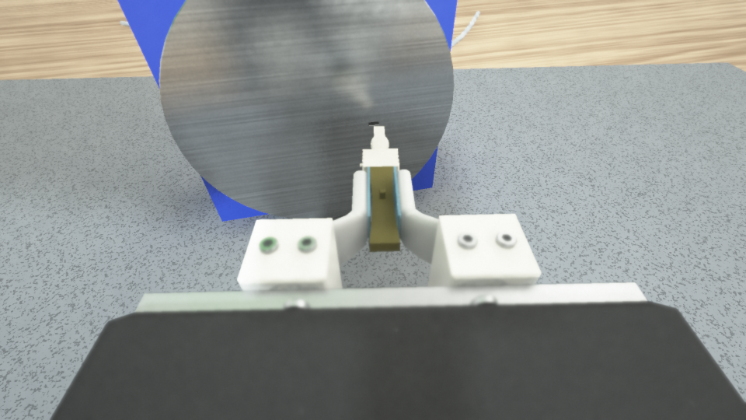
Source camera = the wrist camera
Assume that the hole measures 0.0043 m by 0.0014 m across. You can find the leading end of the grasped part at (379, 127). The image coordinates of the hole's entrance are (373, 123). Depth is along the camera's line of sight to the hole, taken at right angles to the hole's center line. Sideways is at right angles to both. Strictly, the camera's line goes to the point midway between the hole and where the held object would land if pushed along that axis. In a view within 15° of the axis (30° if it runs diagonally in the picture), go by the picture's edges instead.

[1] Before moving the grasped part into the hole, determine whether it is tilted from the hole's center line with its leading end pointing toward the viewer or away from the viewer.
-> away

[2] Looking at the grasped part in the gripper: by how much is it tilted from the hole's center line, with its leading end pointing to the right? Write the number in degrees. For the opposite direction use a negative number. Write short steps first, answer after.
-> Leading end at (379, 127)
50 mm back along its center line: (383, 220)
If it were straight, that would be at (418, 217)
The difference has a component of 33.1 px to the left
At about 3.53 px/mm, that's 33.1 / 3.53 = 9.4 mm
Its back end leans asin(9.4 / 50) = 11° that way, so its leading end points to the right
So: 11

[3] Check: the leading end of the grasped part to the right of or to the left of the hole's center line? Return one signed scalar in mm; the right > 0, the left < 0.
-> 1.2

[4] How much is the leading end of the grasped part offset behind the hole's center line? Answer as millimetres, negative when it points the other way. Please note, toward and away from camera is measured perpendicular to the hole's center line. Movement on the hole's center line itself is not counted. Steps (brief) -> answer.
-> Leading end at (379, 127), hole at (373, 123)
Gap along the axis ≈ 8.3 mm
Pushed straight in, it lands at (374, 117)
Its miss has a component of 5.7 px toward the viewer
Scale that way ≈ 2.15 px/mm
Offset = 5.7 / 2.15 = 2.7 mm
So: -2.7

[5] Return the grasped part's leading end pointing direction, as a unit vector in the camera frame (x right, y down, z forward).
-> [-0.01, -0.70, 0.72]

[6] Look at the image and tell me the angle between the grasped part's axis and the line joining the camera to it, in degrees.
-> 31°

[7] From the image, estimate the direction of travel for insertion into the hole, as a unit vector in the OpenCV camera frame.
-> [-0.21, -0.68, 0.70]

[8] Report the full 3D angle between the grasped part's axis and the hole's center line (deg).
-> 12°
